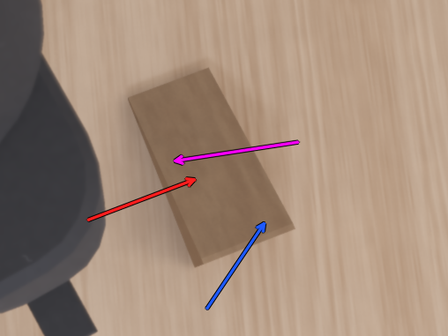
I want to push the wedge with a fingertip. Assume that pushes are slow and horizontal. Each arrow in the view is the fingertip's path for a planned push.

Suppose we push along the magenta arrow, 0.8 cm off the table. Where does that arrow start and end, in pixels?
From (297, 142) to (175, 160)

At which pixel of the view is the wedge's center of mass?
(213, 185)

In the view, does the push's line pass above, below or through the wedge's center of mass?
Above it

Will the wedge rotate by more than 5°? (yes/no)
yes
